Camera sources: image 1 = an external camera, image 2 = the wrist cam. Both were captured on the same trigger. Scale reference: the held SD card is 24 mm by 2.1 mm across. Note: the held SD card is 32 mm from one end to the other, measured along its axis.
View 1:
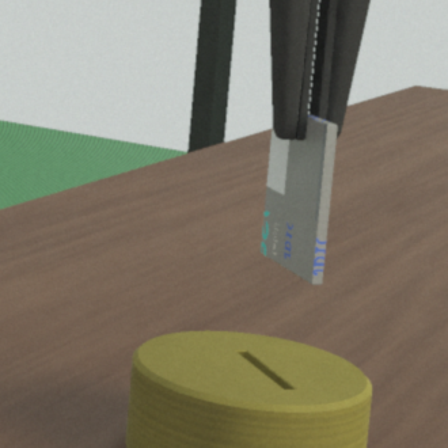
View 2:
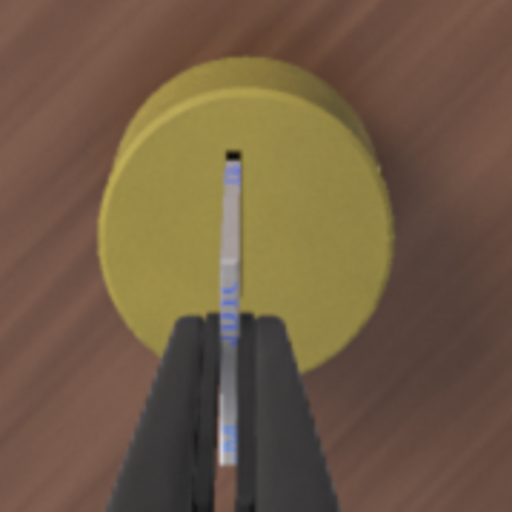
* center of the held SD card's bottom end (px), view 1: [290, 268]
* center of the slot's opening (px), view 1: [265, 369]
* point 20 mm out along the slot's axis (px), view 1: [273, 276]
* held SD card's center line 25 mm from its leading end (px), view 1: [301, 148]
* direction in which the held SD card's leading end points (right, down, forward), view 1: [-0.06, 0.99, 0.12]
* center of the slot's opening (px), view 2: [233, 224]
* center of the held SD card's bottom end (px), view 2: [233, 242]
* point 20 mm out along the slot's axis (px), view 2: [231, 282]
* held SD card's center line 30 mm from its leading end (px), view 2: [229, 354]
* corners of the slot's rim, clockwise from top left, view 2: [225, 151], [240, 151], [240, 298], [225, 298]
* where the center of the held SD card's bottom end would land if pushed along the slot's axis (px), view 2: [234, 179]
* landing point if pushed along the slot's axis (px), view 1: [279, 381]
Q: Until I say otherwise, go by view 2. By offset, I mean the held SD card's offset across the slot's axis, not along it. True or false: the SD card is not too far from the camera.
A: True
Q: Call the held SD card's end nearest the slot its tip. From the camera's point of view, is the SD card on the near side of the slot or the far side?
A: The near side.
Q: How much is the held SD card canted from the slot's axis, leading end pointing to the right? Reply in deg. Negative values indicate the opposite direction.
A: 0
